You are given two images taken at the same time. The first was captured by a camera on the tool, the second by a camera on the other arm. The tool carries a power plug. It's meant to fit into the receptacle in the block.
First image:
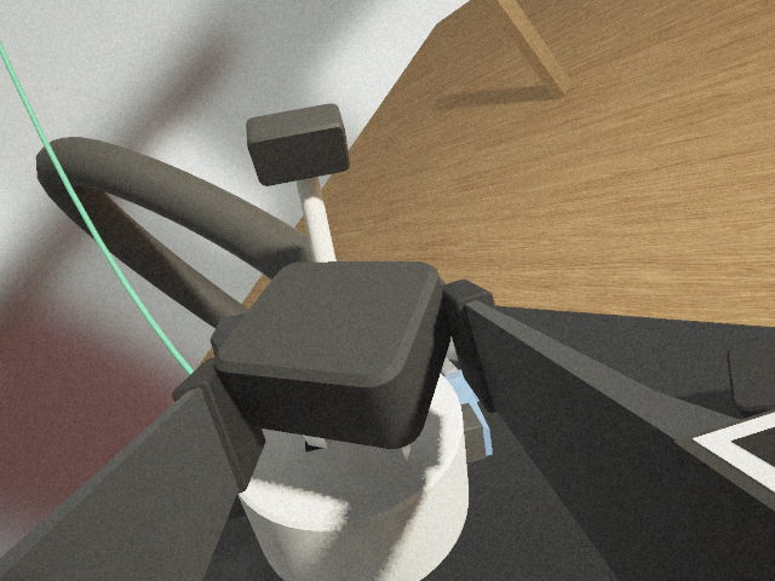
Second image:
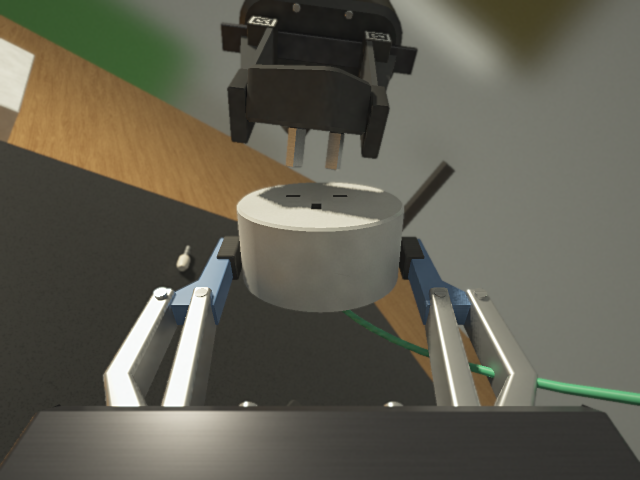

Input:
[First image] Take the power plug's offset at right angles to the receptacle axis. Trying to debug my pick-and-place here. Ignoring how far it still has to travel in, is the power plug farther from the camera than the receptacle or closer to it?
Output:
Closer
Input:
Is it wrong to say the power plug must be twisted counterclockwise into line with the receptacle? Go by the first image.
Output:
No
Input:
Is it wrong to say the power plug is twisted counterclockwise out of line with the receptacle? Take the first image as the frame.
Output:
Yes
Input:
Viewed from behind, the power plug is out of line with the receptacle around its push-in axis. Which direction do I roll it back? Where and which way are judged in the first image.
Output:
Counterclockwise
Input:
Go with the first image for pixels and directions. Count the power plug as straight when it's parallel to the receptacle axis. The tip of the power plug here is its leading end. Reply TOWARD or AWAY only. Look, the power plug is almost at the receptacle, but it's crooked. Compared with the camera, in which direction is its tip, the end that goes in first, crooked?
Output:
AWAY
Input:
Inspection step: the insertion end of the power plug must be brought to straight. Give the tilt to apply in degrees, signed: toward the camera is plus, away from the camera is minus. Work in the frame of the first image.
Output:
5°
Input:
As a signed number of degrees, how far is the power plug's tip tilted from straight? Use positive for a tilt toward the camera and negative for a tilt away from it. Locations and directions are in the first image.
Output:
-5°
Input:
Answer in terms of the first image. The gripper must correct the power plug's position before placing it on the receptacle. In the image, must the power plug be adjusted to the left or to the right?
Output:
To the left
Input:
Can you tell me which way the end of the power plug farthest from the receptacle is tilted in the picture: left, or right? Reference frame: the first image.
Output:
Left
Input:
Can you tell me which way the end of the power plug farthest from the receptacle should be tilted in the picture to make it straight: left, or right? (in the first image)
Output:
Right
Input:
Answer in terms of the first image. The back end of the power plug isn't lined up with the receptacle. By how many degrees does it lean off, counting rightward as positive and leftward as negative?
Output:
-7°
